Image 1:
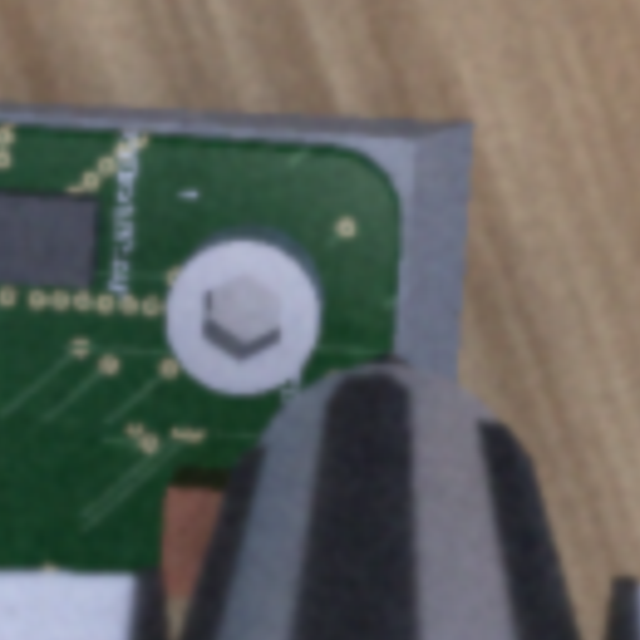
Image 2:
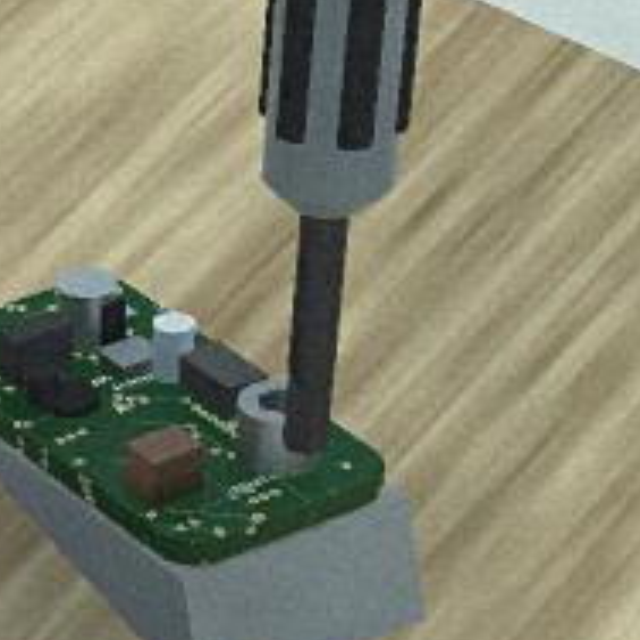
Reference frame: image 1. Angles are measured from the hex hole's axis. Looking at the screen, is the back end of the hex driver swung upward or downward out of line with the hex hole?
upward
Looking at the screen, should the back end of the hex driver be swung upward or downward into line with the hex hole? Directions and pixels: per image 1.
downward
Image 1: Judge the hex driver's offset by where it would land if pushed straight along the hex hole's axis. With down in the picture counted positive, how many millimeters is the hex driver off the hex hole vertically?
4.8 mm
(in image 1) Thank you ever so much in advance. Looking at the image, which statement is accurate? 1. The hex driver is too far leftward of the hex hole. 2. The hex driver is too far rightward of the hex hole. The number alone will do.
2
